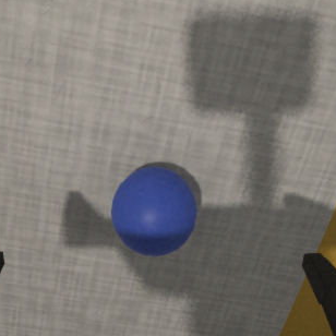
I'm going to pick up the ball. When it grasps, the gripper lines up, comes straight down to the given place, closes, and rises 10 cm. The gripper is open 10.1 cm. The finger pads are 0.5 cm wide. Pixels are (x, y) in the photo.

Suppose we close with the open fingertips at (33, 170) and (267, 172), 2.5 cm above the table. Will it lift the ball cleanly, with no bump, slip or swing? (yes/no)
no
